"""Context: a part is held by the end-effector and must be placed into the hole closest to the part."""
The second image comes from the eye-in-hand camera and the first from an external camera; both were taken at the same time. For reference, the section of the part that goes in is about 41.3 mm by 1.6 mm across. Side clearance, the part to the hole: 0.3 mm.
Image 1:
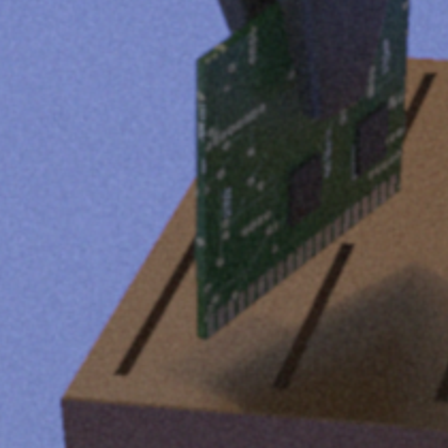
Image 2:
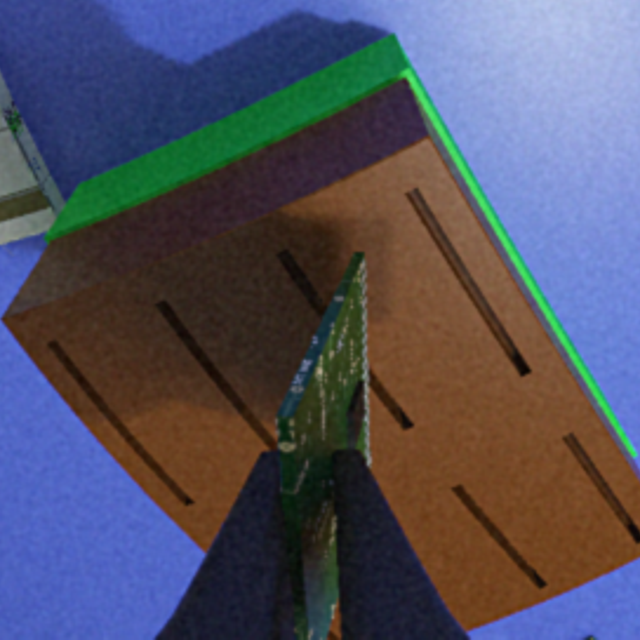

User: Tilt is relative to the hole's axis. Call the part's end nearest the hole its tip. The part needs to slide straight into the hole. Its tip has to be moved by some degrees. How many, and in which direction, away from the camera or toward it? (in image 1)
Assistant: 13.5 degrees, toward the camera.
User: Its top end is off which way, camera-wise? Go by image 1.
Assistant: Toward the camera.
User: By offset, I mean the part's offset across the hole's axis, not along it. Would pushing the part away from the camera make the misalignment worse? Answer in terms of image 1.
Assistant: Yes
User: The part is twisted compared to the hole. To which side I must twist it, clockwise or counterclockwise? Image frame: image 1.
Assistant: Counterclockwise
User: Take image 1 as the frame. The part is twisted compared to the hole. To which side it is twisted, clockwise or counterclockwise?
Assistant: Clockwise
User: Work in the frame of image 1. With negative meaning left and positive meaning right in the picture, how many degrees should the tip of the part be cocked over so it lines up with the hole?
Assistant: 3.4°
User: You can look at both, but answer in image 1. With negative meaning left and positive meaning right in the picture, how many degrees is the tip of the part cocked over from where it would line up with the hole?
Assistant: -3.4°
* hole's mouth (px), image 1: [315, 312]
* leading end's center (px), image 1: [301, 262]
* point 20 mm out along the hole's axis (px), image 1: [308, 180]
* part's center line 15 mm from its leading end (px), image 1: [303, 176]
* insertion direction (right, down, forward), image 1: [0.05, 0.89, 0.45]
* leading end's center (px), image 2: [362, 372]
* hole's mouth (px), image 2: [348, 348]
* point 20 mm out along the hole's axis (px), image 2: [355, 426]
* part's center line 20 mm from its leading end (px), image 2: [339, 442]
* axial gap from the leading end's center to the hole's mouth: 7.4 mm
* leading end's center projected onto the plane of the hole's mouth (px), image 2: [360, 345]
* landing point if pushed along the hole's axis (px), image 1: [303, 310]
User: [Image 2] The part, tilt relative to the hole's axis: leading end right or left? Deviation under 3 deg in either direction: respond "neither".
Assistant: right
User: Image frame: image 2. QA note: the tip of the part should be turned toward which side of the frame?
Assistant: Left
